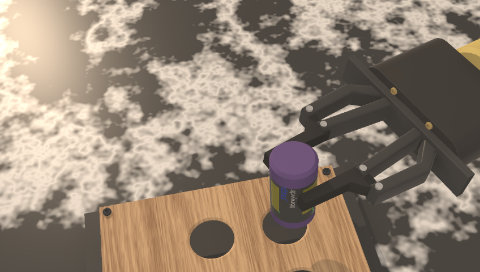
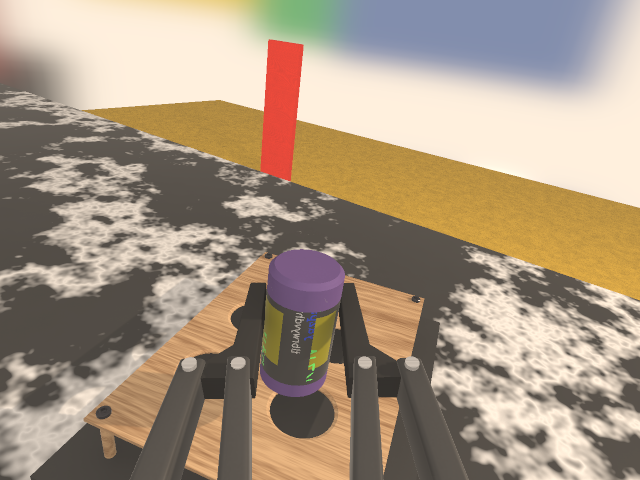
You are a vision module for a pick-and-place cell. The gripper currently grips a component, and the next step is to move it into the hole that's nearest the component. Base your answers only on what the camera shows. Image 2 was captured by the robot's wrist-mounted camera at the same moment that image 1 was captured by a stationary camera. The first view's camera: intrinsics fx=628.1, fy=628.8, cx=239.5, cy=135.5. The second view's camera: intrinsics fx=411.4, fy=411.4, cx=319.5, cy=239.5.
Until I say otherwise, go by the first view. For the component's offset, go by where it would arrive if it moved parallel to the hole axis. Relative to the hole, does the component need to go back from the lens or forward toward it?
Back from the lens, 4 mm.

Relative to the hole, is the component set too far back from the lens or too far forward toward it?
Too far forward toward the lens, 4 mm.

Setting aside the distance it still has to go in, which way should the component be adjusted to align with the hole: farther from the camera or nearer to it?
Farther

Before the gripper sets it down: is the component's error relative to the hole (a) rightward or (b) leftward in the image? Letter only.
a

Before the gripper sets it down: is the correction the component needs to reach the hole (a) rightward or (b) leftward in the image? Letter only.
b
